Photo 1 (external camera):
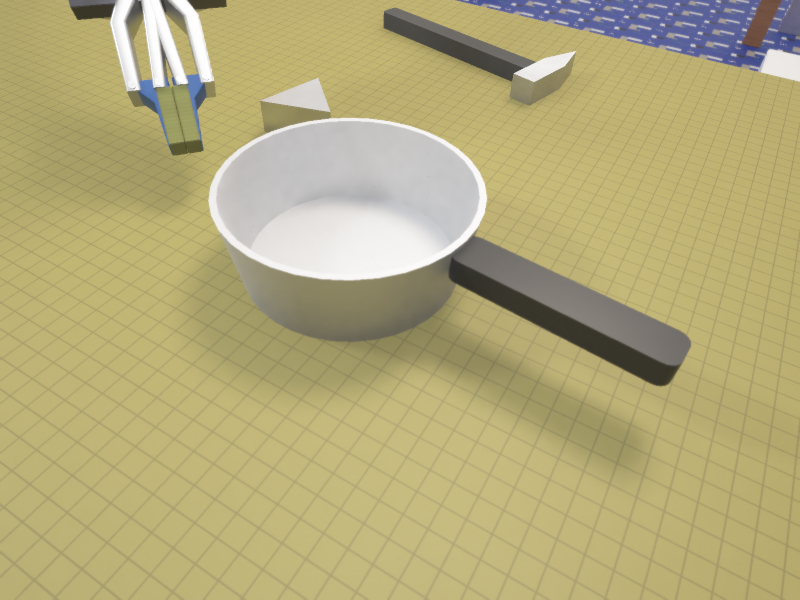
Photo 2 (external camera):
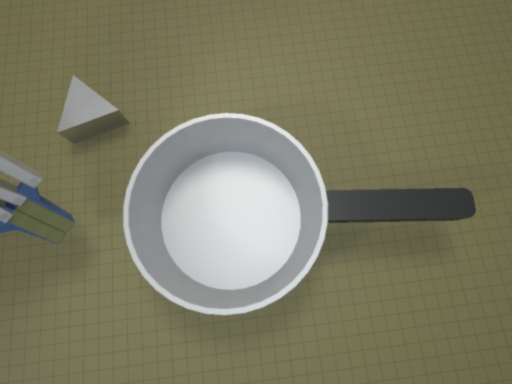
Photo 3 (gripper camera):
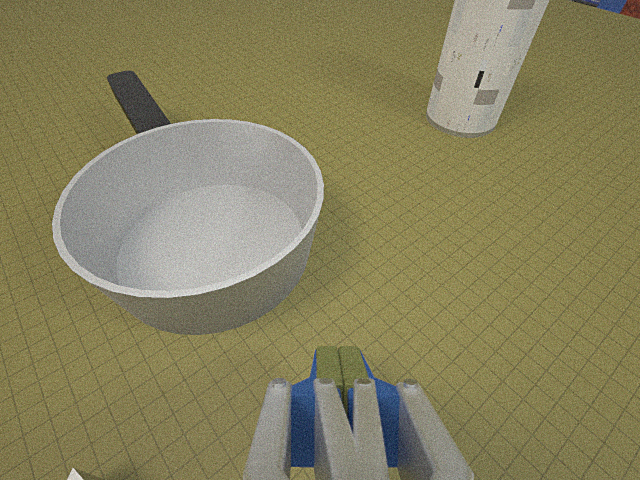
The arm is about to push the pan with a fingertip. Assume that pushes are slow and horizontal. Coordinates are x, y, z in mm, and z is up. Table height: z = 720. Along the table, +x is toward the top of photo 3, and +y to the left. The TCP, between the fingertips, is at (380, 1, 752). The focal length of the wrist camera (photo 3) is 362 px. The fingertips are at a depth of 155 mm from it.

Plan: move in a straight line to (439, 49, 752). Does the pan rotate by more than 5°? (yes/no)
no

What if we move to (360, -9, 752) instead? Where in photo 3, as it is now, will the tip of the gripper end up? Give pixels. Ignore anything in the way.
(366, 427)

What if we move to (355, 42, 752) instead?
(233, 439)

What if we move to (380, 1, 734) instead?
(335, 390)

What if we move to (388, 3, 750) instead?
(332, 359)
